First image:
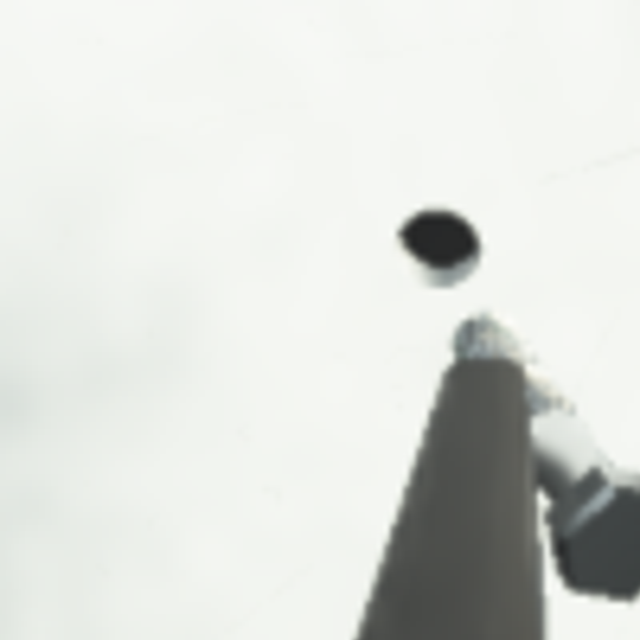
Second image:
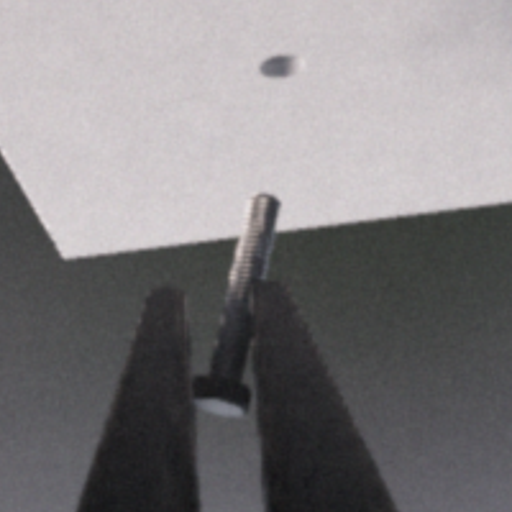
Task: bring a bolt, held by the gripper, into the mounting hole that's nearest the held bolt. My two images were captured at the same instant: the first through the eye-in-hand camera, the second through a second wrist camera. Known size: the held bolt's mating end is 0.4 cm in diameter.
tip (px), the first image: [483, 339]
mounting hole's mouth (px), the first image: [437, 248]
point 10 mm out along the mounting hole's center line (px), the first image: [429, 316]
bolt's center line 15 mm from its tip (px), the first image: [560, 453]
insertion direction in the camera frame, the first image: [0.03, -0.49, 0.87]
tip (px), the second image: [265, 199]
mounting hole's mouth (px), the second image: [281, 66]
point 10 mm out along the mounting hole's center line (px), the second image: [290, 142]
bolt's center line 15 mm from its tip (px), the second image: [238, 318]
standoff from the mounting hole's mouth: 1.64 cm
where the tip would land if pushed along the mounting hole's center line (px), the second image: [251, 75]
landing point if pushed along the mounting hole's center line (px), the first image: [492, 225]
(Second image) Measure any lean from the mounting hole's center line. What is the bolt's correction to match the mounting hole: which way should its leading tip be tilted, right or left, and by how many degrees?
Left, 18 degrees
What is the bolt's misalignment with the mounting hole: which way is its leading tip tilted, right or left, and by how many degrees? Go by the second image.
Right, 18 degrees
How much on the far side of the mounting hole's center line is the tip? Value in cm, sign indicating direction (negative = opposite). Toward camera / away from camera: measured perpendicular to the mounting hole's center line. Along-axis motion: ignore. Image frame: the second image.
0.11
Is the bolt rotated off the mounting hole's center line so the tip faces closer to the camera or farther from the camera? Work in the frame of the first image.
farther
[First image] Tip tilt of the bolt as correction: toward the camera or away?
As correction, the tip should be tilted 3° toward the camera.
